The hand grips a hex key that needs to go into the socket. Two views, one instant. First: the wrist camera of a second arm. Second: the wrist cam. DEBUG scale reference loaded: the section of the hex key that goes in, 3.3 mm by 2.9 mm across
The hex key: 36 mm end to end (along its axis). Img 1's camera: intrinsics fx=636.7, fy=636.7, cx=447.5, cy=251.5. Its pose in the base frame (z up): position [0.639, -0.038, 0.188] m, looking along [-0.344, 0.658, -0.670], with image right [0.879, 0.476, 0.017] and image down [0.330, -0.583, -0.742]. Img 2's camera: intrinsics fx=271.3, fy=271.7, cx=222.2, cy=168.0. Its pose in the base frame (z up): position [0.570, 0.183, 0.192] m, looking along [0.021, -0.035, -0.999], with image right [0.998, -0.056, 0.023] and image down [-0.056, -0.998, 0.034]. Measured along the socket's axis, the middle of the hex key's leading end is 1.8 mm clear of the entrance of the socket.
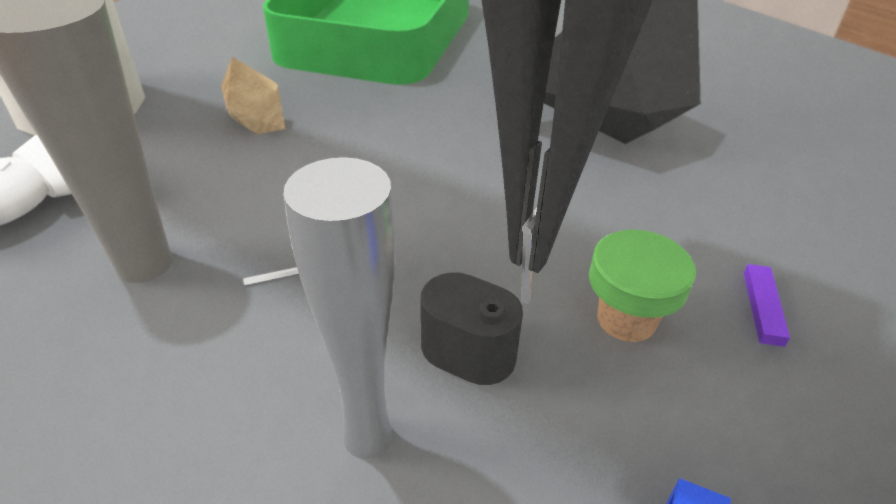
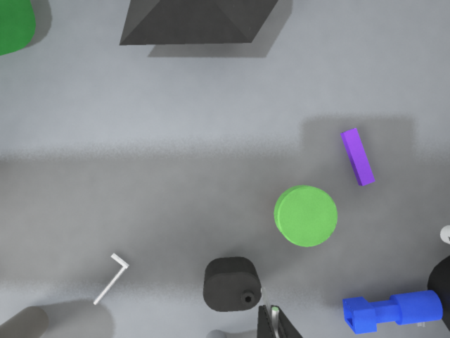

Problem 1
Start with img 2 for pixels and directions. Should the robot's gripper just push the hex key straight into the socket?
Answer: No. Tilt the hex key's tail end 3.0° to the right and 6.0° nearer to the camera, pivoting on its tip. Twist it 3.6° anticlockwise, as seen from its tail end. Shift the hex key 10.3 mm to the left and 4.5 mm further from the camera. Then guide it straight in.
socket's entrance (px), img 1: [492, 307]
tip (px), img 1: [525, 300]
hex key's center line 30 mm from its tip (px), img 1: [528, 238]
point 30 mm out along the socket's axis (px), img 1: [498, 239]
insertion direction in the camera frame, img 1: [-0.02, 0.74, 0.67]
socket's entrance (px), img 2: [248, 299]
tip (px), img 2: [263, 289]
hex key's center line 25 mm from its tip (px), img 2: [270, 318]
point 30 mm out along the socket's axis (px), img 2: [255, 331]
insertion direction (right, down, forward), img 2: [-0.02, -0.03, 1.00]
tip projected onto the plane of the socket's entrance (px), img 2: [262, 287]
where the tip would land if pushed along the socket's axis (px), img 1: [525, 304]
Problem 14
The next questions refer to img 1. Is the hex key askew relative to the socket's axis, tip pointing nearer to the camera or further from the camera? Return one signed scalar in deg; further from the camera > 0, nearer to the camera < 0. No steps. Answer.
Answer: 5.6
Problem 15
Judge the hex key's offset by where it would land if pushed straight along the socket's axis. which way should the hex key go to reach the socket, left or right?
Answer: left
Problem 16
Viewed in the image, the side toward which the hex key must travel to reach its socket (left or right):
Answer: Left
